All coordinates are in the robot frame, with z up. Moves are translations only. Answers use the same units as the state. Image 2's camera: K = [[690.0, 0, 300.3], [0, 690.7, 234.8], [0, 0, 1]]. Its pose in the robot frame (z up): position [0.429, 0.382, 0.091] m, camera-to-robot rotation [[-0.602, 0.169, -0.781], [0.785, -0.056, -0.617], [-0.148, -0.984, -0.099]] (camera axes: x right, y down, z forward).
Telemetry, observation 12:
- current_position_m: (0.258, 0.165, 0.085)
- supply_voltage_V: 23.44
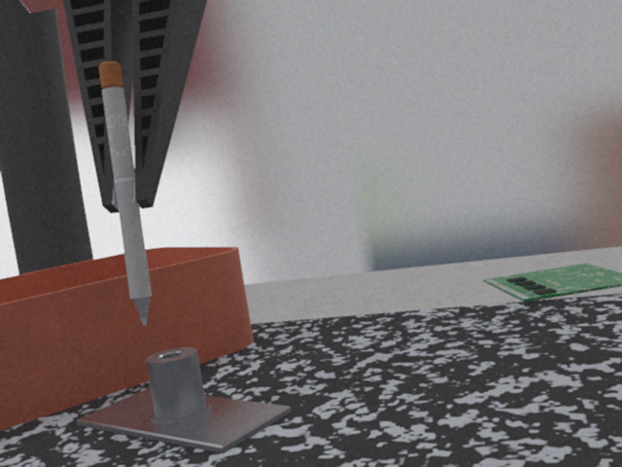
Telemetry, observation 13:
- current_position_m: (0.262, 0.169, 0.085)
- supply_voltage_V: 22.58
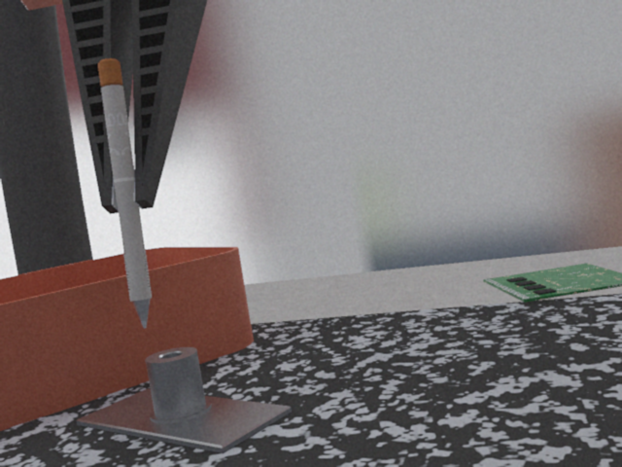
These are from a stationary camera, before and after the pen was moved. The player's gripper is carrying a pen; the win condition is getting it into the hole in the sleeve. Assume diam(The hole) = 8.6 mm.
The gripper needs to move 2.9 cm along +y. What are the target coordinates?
(0.262, 0.198, 0.085)
